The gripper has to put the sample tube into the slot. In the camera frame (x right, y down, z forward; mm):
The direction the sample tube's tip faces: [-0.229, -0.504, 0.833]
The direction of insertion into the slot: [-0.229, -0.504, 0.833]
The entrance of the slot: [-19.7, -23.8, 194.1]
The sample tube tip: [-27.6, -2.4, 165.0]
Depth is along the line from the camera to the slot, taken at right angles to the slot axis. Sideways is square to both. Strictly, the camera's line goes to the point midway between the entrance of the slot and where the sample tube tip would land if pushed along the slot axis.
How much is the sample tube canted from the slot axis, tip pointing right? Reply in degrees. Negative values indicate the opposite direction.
0

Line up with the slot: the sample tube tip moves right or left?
right

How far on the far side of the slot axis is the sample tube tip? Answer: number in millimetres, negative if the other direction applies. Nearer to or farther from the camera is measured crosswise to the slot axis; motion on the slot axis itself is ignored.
+0.6
